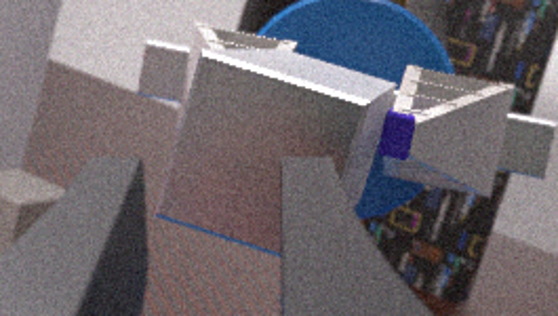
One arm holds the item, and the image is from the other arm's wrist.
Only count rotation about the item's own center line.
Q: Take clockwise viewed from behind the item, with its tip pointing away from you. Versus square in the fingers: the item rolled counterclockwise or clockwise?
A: counterclockwise
